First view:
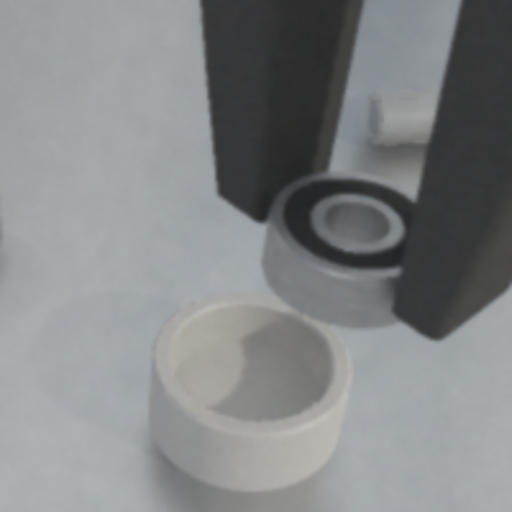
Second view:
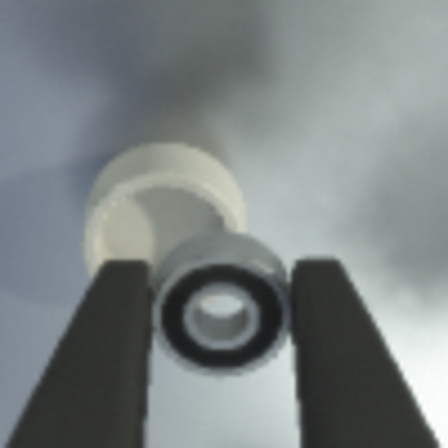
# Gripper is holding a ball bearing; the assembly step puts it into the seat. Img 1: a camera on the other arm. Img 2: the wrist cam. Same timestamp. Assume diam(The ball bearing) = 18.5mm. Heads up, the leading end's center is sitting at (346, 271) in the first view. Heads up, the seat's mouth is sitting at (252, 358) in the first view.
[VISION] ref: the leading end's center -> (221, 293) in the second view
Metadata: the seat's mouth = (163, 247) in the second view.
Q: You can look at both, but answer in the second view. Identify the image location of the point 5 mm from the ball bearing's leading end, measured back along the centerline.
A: (221, 311)
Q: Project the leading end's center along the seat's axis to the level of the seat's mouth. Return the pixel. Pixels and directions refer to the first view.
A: (323, 384)
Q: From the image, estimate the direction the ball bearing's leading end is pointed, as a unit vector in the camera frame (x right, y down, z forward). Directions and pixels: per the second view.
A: [-0.01, -0.40, 0.91]
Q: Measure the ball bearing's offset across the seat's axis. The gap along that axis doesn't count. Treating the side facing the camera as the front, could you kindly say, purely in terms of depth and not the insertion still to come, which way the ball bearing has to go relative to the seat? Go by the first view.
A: Toward the back
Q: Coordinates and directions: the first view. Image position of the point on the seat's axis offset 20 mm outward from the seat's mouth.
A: (270, 231)
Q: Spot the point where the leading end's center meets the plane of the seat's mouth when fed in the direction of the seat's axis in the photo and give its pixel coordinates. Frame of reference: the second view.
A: (221, 227)
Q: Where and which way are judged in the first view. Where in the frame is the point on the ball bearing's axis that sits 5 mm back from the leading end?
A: (354, 235)
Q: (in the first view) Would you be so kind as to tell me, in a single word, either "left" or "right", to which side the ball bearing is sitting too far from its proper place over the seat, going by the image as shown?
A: right
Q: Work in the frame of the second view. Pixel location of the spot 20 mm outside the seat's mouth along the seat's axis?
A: (158, 321)
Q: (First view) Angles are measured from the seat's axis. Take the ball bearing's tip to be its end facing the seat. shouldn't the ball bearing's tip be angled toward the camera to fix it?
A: no
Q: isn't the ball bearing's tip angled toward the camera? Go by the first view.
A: yes
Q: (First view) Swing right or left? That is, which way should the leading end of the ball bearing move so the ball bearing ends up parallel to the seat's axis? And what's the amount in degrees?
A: Right, 1°
